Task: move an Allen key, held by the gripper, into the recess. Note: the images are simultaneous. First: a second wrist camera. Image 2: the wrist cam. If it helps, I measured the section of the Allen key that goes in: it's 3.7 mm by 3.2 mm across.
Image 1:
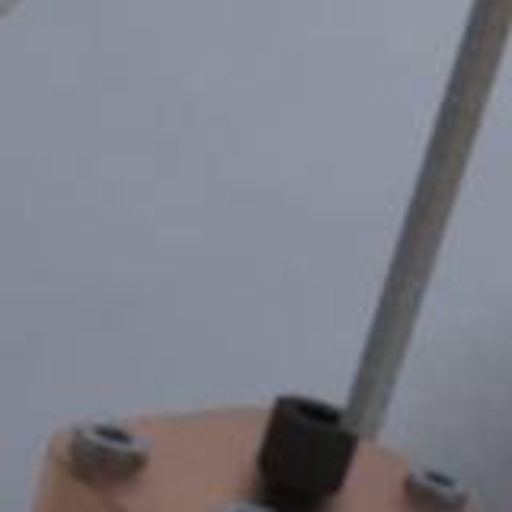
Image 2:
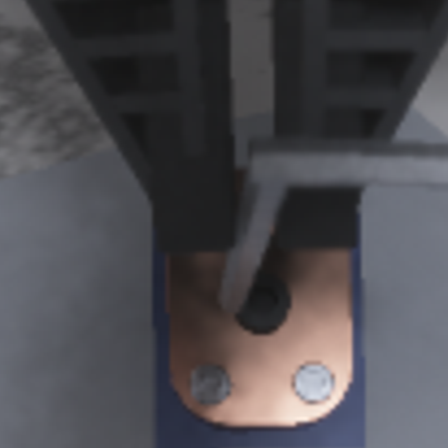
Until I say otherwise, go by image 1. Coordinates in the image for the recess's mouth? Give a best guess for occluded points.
[319, 414]
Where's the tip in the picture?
[358, 432]
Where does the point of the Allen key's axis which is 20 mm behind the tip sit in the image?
[436, 188]
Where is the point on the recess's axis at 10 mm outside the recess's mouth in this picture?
[358, 298]
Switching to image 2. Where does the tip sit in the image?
[232, 300]
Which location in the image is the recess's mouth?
[262, 300]
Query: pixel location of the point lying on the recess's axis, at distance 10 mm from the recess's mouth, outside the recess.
[265, 283]
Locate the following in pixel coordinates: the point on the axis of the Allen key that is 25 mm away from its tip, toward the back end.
[244, 261]
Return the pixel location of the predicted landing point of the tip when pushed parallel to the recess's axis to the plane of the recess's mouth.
[232, 300]
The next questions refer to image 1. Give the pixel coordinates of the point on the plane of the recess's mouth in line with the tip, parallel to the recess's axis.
[357, 435]
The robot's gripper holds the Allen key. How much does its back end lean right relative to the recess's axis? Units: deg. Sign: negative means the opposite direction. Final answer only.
-1
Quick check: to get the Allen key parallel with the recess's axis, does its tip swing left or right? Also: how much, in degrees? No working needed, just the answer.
1° left
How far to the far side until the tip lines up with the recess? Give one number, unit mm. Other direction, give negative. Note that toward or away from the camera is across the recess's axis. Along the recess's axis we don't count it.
2.0
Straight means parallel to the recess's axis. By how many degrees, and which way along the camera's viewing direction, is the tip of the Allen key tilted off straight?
3° toward the camera
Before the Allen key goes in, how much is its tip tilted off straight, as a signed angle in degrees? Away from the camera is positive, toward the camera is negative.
-3°
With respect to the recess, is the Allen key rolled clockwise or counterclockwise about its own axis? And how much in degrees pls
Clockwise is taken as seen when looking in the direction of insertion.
Can't tell exactly from this view: somewhere between 15° clockwise and 18° counterclockwise. I'd look again from closer, or from another side.
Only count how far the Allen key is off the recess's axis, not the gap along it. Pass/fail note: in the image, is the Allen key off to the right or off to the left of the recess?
Off to the right
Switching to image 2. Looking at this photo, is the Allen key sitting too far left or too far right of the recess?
It's sitting too far left.
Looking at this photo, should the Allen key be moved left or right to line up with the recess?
It should be moved right.
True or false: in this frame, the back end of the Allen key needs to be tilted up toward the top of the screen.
True
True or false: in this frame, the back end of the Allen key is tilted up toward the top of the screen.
False
